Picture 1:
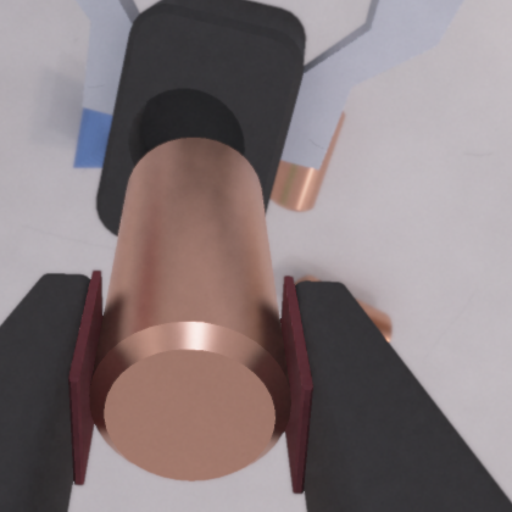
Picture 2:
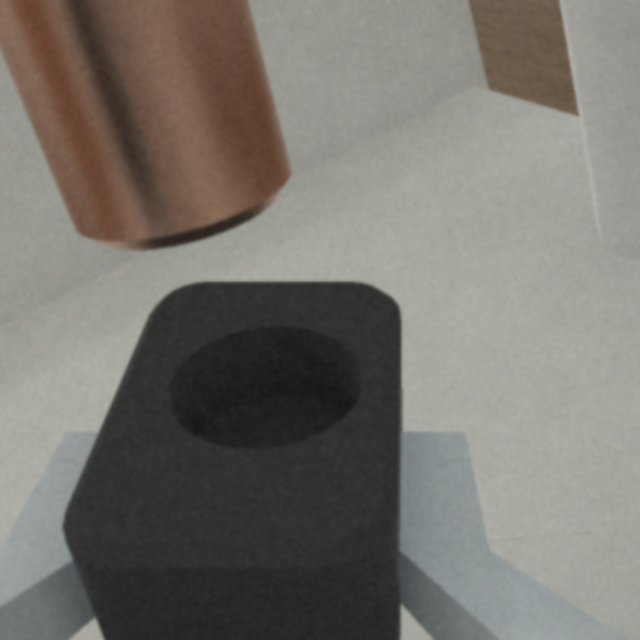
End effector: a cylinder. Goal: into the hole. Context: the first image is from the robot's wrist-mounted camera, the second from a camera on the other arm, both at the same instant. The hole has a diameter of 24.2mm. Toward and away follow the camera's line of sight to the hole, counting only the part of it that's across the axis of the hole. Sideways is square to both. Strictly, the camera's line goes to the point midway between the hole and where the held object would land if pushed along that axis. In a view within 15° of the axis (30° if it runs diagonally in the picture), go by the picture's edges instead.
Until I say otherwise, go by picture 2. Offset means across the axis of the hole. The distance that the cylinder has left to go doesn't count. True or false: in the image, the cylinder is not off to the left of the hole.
False
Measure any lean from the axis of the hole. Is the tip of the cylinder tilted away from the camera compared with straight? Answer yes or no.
no
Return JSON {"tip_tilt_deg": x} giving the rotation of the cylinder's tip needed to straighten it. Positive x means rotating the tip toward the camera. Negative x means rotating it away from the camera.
{"tip_tilt_deg": -8}
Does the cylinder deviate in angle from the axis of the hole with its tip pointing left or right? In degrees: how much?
right, 8°
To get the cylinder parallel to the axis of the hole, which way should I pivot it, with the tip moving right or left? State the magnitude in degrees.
left, 8°
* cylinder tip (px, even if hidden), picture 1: (194, 193)
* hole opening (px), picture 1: (185, 145)
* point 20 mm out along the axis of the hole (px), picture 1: (167, 179)
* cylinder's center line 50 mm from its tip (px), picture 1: (189, 416)
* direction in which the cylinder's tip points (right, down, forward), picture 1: [0.04, -0.36, 0.93]
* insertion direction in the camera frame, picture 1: [0.19, -0.22, 0.96]
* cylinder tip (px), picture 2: (190, 210)
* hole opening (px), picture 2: (266, 382)
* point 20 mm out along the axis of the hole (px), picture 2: (247, 242)
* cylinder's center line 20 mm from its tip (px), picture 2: (123, 12)
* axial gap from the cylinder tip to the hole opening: 24.3 mm
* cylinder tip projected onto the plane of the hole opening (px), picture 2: (222, 386)
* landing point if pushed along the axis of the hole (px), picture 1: (212, 149)
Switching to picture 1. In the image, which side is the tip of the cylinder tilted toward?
Left
